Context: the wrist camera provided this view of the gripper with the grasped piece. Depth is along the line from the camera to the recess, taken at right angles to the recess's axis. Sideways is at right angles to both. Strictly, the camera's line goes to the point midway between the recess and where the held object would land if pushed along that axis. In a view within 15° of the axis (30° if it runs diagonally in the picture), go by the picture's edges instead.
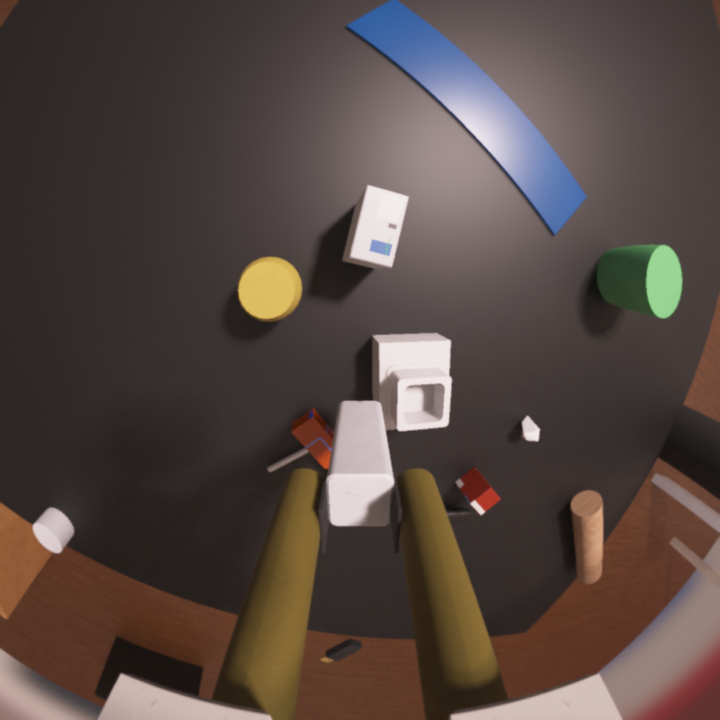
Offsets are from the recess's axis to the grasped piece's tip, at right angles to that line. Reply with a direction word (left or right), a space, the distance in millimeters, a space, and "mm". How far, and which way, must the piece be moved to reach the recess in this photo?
right 31 mm

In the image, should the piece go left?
No

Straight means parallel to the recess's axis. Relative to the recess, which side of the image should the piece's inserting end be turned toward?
Left

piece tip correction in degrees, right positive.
-5

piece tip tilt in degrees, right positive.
5

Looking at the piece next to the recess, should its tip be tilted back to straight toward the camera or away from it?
Its tip should be tilted back toward the camera.

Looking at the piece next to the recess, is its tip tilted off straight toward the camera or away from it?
Its tip is tilted off away from the camera.

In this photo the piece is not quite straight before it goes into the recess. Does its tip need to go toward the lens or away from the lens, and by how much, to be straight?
Toward the lens, 5°
